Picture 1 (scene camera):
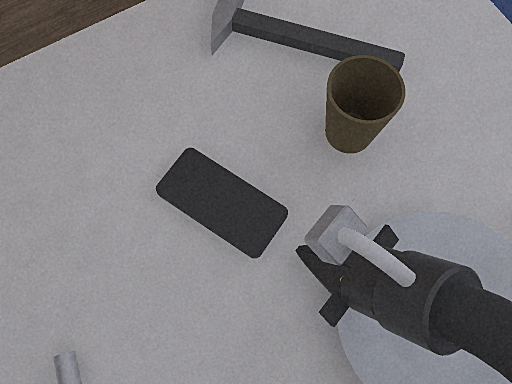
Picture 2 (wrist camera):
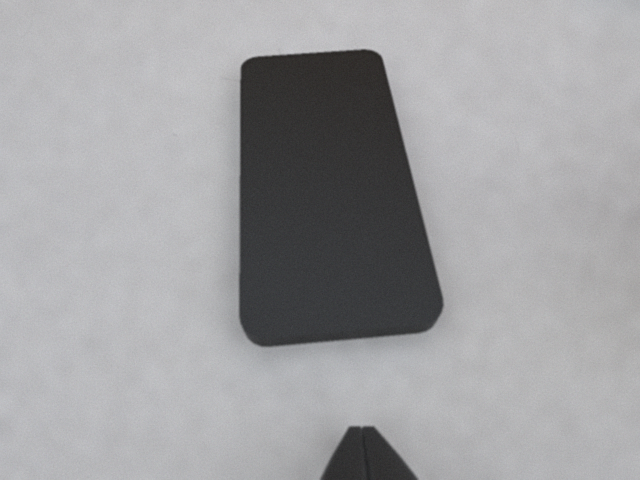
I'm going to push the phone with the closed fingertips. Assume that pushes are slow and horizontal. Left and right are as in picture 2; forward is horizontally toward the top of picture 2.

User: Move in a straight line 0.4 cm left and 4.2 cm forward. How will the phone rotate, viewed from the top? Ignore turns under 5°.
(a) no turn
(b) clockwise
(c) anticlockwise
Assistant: a

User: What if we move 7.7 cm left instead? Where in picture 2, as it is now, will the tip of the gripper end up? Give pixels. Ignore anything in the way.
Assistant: (91, 443)

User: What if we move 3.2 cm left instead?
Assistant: (247, 442)

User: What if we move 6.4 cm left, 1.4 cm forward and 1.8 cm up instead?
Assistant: (122, 374)
